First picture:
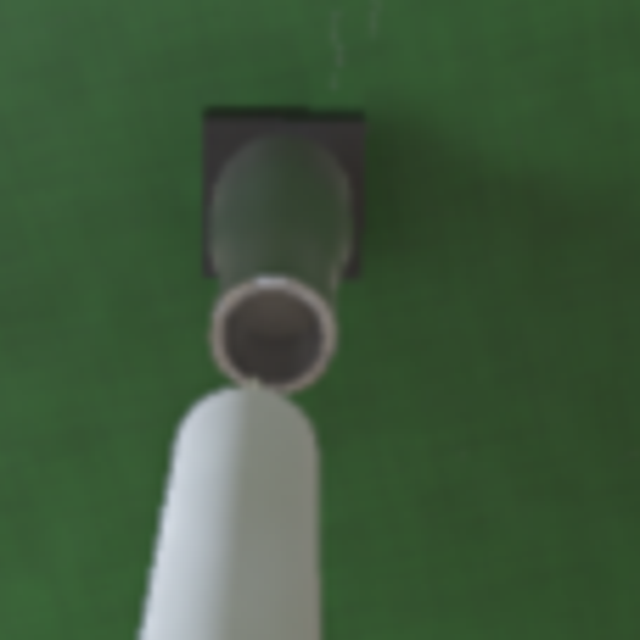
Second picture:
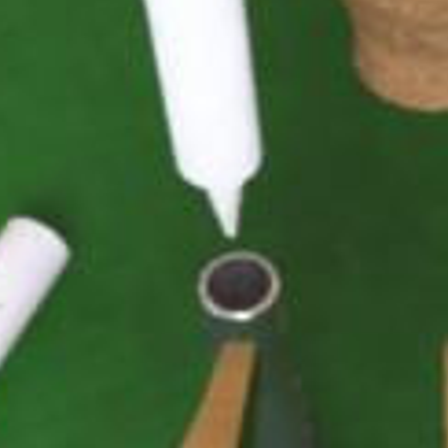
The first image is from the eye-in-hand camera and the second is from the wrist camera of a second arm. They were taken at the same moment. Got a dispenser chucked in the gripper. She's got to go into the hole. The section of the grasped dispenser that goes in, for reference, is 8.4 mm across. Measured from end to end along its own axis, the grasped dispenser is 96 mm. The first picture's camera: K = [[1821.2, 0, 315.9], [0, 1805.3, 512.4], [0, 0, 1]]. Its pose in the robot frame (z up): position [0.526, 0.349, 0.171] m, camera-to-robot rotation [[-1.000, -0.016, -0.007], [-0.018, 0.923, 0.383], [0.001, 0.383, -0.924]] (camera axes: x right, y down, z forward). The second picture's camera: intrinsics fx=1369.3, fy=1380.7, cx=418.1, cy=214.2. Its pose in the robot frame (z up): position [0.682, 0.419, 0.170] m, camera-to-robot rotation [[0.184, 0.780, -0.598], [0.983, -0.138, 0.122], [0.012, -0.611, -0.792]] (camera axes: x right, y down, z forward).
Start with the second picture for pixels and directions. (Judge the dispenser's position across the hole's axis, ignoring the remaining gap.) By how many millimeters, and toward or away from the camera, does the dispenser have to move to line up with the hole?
2.0 mm away from the camera.
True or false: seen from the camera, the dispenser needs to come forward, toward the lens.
False
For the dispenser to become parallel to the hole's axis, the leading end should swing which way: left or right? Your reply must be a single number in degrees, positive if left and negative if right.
0
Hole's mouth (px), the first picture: (273, 338)
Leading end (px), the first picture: (252, 386)
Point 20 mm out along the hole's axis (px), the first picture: (269, 389)
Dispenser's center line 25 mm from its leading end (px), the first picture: (246, 464)
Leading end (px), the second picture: (231, 233)
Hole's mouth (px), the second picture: (238, 283)
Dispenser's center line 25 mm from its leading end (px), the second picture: (217, 141)
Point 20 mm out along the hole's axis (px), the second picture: (228, 219)
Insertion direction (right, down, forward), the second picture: [-0.01, 0.61, 0.79]
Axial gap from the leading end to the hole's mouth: 18.3 mm
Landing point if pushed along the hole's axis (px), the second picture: (240, 292)
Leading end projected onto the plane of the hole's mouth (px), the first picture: (257, 339)
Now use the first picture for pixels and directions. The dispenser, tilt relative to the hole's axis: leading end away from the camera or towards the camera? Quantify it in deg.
0°
